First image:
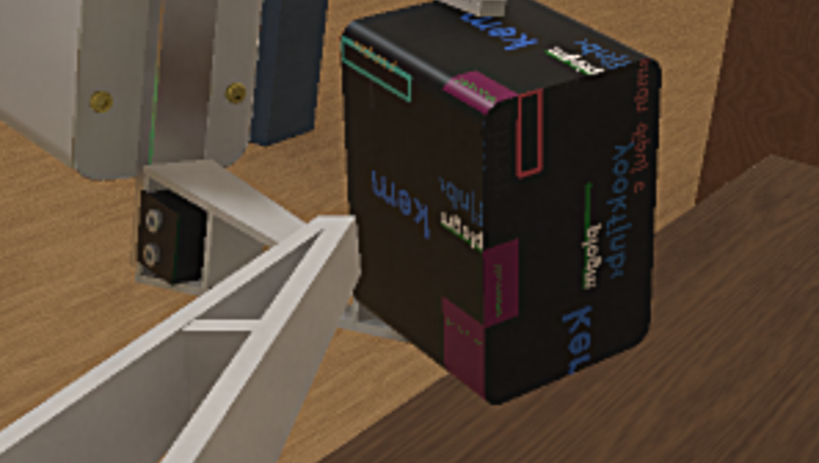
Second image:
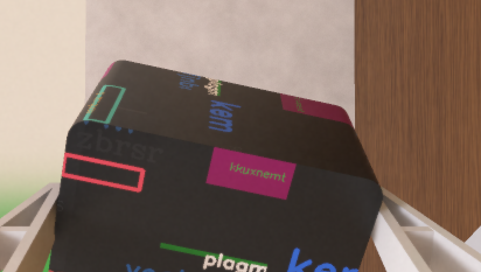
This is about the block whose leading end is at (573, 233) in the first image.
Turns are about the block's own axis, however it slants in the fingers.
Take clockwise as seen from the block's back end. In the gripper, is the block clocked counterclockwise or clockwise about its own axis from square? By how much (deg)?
11.7° clockwise
